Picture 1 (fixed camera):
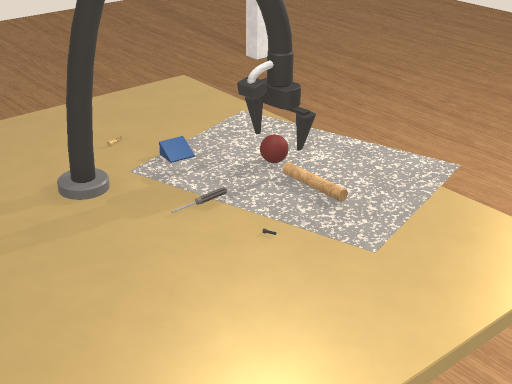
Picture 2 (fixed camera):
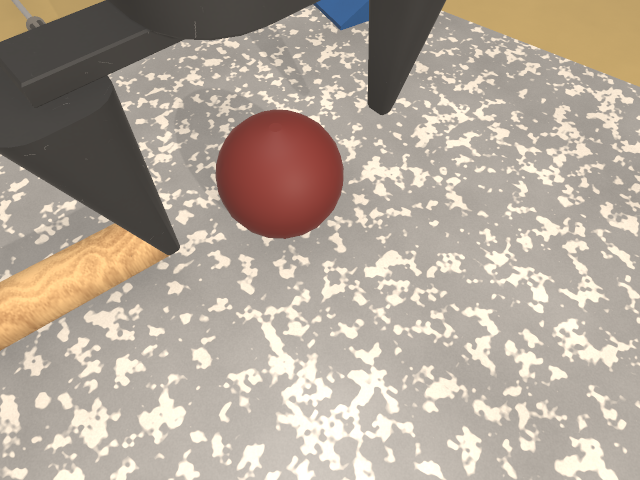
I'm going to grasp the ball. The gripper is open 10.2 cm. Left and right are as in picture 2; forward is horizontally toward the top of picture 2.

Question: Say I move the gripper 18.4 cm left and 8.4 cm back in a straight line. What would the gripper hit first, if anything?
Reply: The ball
